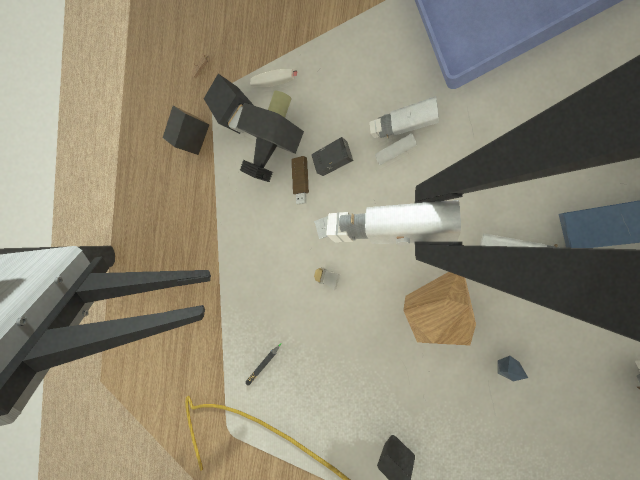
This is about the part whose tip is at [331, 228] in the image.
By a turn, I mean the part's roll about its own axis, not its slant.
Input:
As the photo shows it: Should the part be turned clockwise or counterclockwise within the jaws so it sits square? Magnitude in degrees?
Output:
Counterclockwise, 18°
